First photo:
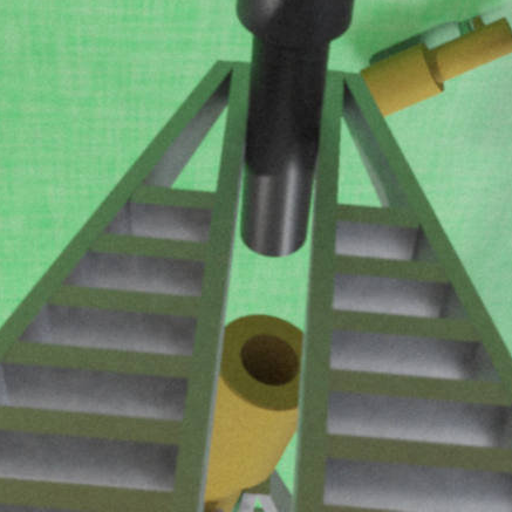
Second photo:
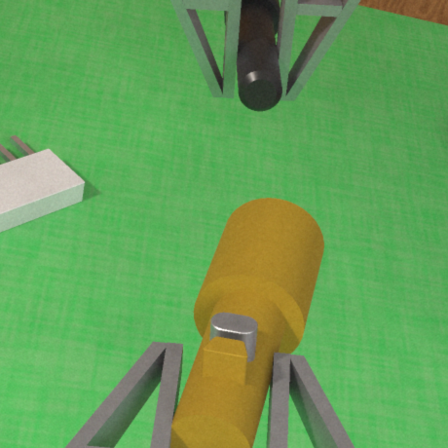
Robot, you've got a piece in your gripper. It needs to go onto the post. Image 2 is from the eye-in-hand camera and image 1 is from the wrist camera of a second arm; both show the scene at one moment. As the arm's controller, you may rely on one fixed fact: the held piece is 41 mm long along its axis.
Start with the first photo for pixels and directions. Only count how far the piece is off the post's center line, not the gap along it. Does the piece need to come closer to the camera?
Yes.

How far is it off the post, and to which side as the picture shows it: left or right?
1 mm to the right

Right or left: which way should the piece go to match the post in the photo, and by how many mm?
Left, 1 mm

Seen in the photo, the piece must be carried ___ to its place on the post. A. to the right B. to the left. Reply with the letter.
B

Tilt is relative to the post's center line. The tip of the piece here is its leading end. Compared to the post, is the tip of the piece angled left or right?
Right.

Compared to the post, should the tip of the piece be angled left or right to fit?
Left.

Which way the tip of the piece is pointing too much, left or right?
It points too much to the right.
